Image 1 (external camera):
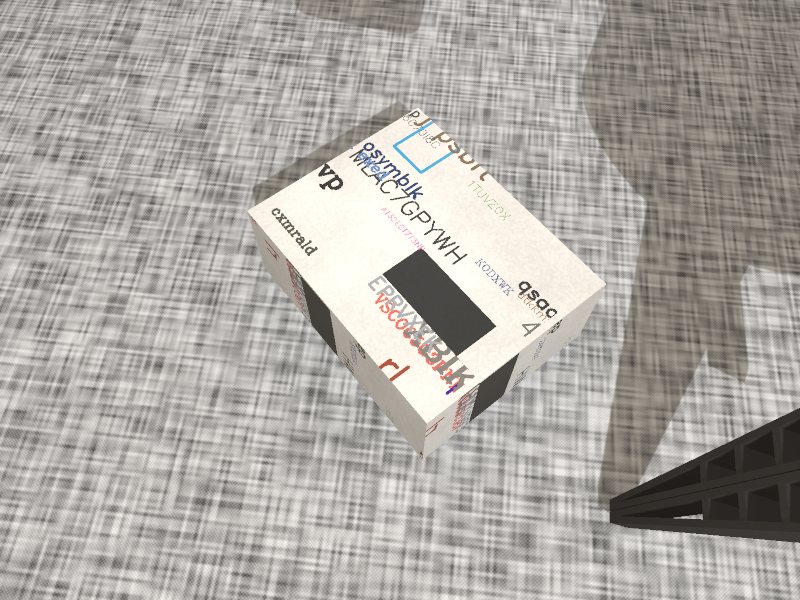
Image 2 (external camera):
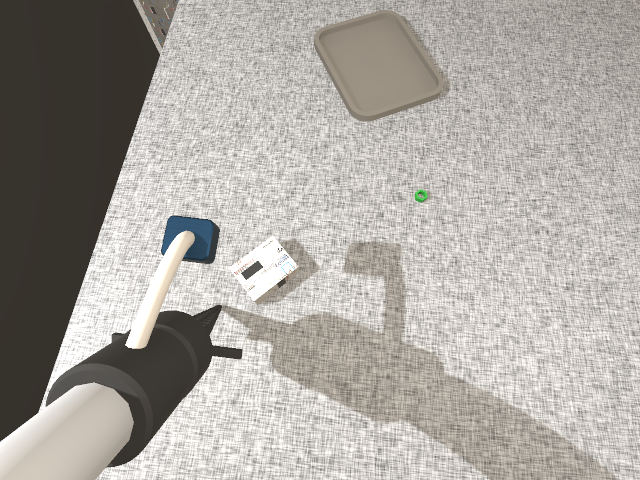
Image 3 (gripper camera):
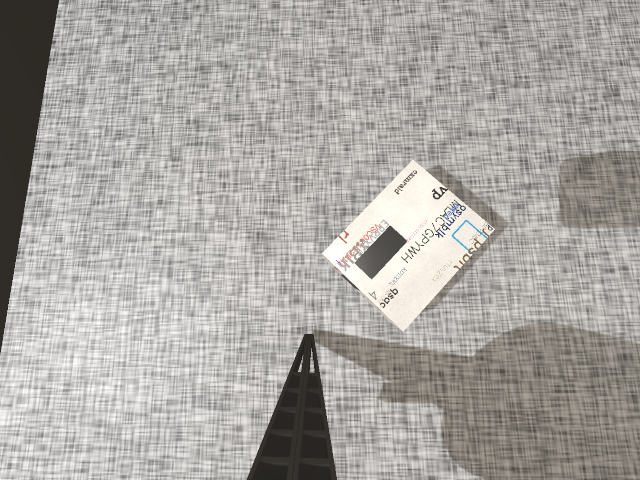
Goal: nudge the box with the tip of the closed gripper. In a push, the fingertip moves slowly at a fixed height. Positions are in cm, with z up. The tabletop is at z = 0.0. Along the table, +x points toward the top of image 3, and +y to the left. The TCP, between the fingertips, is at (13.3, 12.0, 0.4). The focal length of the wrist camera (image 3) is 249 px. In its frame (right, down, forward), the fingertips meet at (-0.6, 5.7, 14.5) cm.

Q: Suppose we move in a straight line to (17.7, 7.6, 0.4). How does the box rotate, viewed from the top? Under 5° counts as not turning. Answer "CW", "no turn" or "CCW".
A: no turn

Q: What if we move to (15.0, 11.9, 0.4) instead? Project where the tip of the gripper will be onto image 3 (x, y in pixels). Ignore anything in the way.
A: (309, 307)
